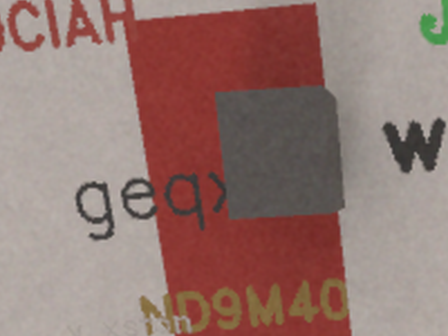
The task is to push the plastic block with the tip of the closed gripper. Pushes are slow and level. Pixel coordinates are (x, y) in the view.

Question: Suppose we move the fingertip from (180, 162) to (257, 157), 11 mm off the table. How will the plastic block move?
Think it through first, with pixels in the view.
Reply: In the view, it goes mostly right.
The center of mass is at (285, 155). Projected to the push's height, it's at (290, 156).
The push's line passes through the center of mass.
Pushing right, through the center of mass, slides it with almost no turn.
Answer: It slides along with almost no turn.
